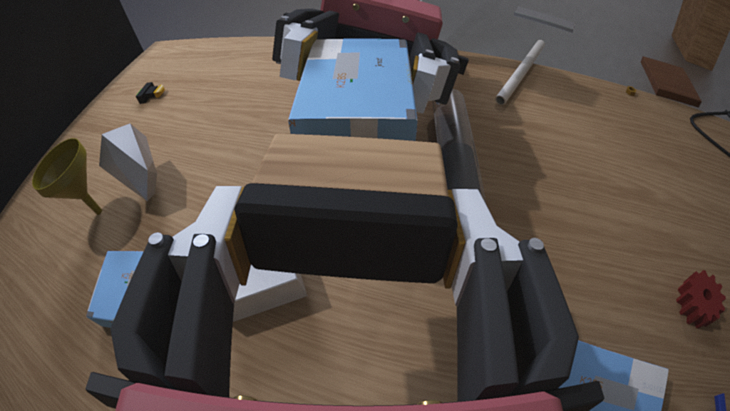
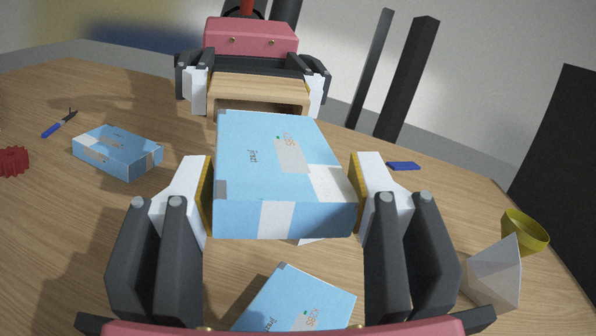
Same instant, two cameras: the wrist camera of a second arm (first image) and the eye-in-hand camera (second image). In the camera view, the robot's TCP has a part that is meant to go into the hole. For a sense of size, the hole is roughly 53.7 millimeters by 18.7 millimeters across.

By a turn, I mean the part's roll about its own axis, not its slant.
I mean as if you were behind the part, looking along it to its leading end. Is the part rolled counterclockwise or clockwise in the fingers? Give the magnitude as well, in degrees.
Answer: clockwise, 11°
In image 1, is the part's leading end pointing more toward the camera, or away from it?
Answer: toward
